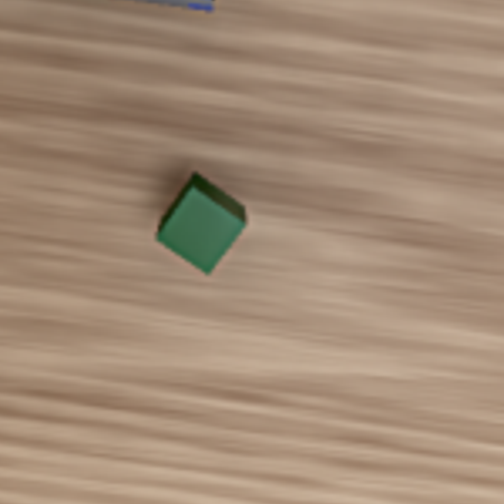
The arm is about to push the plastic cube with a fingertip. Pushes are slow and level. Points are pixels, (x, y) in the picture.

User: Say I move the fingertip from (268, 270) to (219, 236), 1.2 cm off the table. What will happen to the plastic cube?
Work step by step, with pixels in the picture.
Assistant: In the picture, it goes mostly left.
The center of mass is at (201, 222).
The push's line passes through the center of mass.
Pushing left, through the center of mass, slides it with almost no turn.
Answer: It slides along with almost no turn.
